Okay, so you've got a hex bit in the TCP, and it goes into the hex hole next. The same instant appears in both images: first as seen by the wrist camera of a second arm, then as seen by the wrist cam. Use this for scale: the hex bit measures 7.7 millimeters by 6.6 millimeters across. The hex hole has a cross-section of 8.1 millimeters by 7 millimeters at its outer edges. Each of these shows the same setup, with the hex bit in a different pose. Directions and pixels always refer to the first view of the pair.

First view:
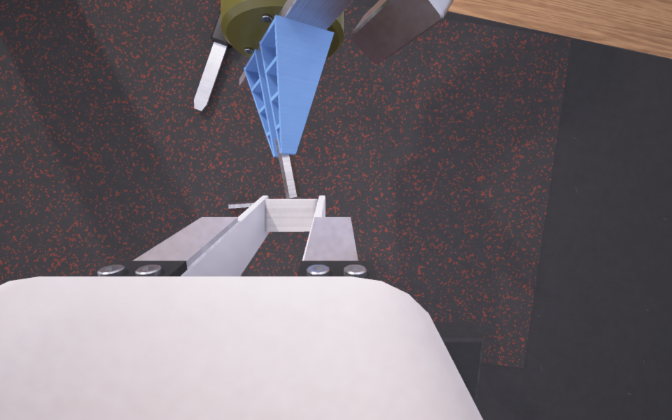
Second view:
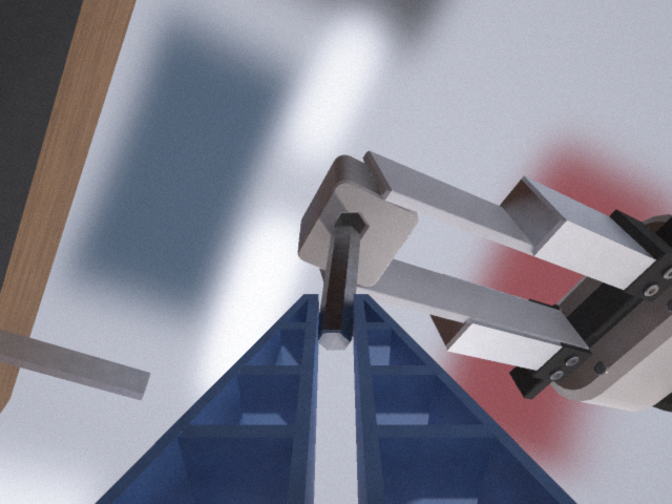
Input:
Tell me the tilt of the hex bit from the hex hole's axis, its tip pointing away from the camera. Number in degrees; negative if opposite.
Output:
-1
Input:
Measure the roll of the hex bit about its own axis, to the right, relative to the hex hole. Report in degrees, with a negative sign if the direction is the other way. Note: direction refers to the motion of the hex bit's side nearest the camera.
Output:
5
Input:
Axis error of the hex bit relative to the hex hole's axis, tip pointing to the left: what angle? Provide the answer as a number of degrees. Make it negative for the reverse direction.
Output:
-11
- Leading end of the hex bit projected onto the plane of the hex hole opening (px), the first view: (293, 200)
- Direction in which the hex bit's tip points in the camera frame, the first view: [0.19, 0.98, -0.03]

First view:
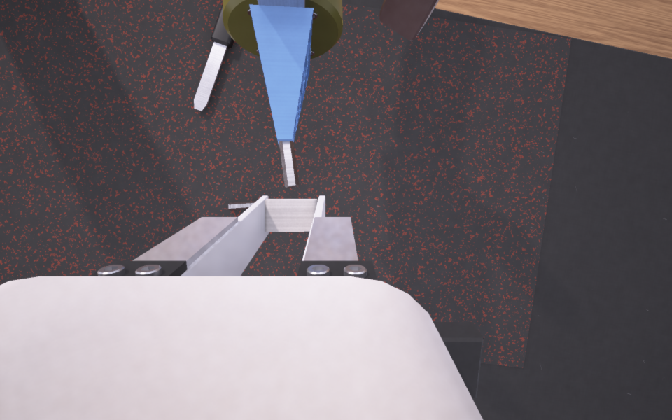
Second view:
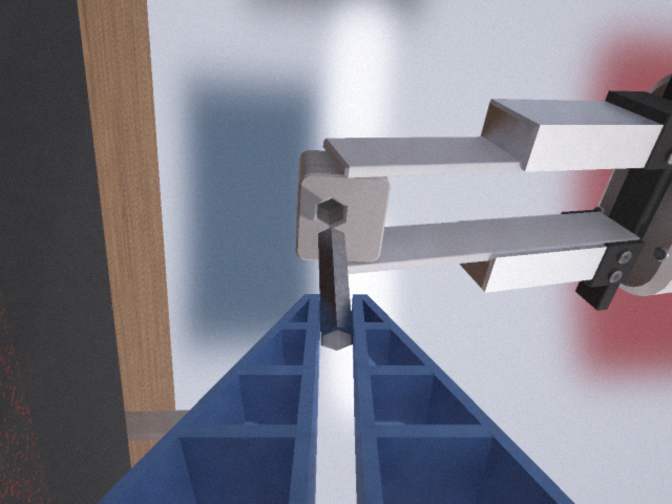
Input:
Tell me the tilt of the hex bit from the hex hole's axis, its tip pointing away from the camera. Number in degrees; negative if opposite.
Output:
-1
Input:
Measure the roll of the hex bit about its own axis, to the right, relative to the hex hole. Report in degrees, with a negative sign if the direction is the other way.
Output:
5
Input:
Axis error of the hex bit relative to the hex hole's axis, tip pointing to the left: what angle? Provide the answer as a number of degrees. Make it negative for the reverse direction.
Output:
-7
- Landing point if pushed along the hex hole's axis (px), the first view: (292, 200)
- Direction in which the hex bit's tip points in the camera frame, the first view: [0.14, 0.99, -0.03]

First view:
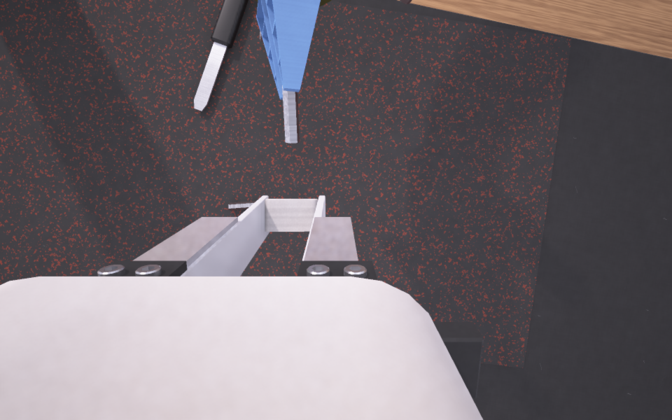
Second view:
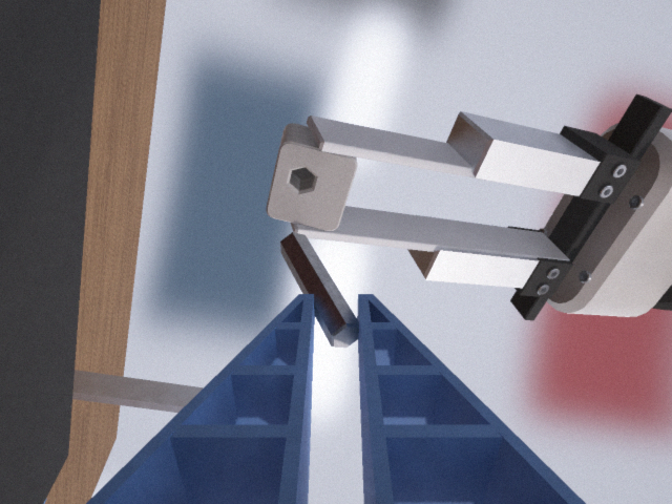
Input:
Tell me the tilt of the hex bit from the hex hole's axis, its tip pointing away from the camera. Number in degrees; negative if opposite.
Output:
24
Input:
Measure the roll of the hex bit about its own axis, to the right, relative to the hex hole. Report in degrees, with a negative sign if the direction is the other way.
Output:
17
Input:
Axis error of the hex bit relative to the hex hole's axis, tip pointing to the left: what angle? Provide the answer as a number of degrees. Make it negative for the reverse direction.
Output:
-2
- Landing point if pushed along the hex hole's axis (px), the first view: (292, 200)
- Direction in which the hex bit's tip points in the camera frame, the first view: [0.00, 0.92, 0.38]

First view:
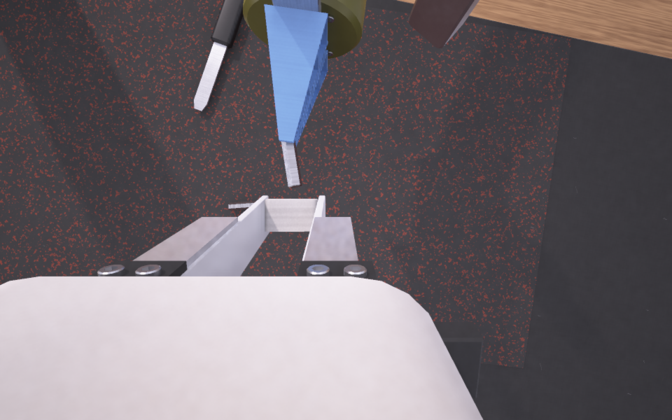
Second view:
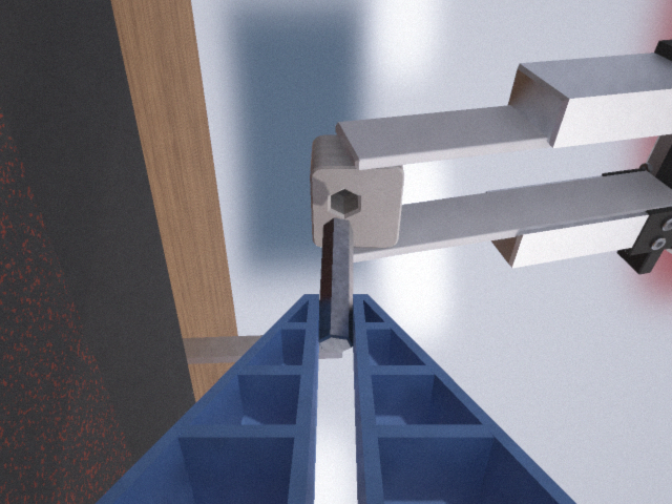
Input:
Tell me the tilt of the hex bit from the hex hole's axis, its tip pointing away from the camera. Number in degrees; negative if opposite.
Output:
-2
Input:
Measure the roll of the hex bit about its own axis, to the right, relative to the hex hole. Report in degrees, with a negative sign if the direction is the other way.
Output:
15
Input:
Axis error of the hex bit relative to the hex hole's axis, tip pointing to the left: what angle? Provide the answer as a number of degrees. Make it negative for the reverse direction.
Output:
-9
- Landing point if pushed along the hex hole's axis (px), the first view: (295, 200)
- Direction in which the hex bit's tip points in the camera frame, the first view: [0.16, 0.99, -0.04]

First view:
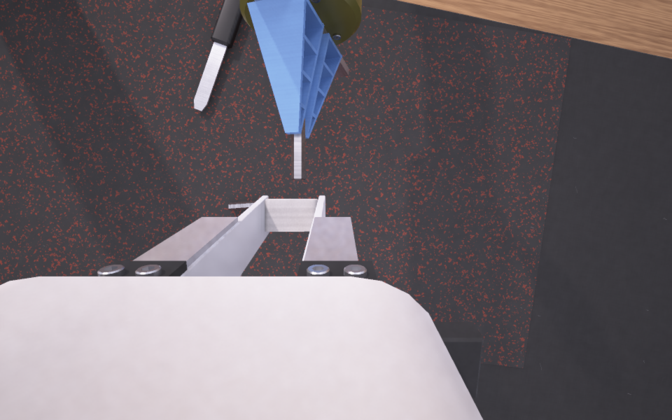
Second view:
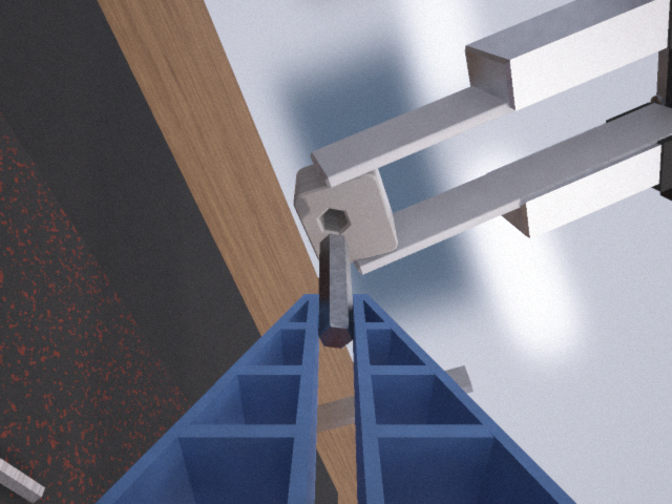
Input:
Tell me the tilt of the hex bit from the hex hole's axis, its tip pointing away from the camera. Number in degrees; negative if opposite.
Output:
0
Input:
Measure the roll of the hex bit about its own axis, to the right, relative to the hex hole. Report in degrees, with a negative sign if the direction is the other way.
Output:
0
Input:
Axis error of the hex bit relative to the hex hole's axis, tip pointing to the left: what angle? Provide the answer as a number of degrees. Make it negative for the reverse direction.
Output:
0
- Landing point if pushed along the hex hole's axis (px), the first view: (298, 200)
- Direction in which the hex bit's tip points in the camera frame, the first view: [0.01, 1.00, -0.03]

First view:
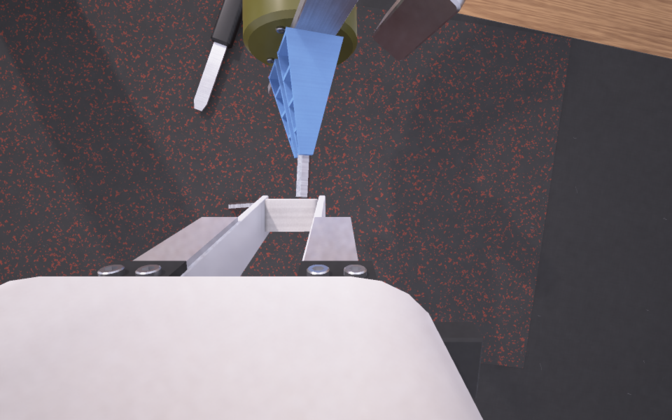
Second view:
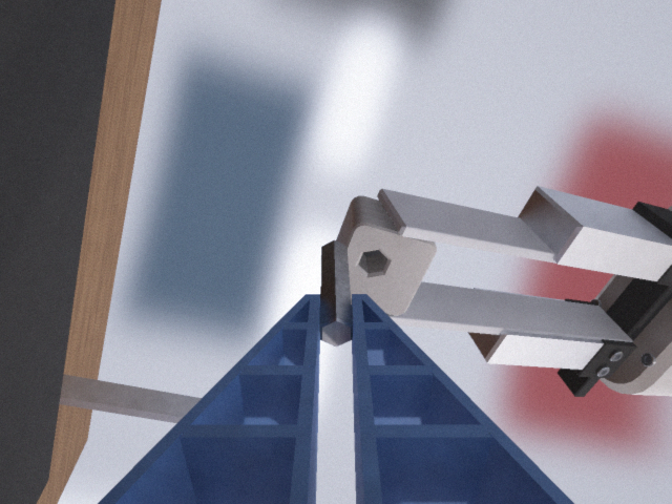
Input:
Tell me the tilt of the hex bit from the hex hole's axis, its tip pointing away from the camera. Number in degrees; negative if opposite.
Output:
0
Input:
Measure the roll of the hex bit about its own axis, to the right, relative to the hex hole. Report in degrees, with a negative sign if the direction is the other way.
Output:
18
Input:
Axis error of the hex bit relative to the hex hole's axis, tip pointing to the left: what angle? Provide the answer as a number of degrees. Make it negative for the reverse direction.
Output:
3
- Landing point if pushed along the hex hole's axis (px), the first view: (302, 201)
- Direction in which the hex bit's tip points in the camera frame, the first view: [-0.04, 1.00, -0.03]
